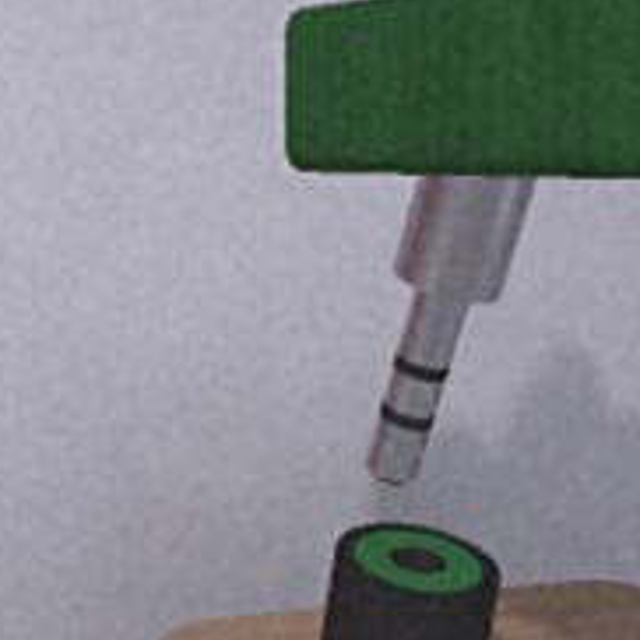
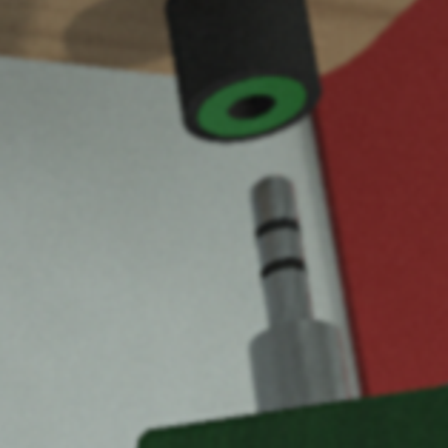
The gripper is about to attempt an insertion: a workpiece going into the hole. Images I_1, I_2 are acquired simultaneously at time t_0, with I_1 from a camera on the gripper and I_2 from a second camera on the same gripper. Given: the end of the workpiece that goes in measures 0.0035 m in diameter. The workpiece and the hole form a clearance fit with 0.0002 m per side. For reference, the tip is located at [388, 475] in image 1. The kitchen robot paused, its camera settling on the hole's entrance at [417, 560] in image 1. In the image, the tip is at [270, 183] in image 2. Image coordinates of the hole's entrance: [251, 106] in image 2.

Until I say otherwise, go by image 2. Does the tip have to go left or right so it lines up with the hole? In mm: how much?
0.4 mm left
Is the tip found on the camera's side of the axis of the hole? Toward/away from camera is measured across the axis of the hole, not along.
no
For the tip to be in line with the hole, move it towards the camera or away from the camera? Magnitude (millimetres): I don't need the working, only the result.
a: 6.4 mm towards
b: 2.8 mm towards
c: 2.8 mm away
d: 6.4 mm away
b
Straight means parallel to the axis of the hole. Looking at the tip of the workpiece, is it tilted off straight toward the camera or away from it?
Away
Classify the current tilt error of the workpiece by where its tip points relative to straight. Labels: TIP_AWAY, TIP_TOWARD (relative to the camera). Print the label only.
TIP_AWAY
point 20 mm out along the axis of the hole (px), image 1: [468, 275]
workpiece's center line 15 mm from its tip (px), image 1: [450, 266]
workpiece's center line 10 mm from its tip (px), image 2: [286, 295]
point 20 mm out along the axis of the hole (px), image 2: [291, 345]
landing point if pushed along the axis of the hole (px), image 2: [260, 122]
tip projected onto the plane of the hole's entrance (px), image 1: [376, 549]
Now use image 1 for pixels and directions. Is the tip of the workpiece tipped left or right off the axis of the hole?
left
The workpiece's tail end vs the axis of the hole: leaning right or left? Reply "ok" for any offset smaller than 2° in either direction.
right
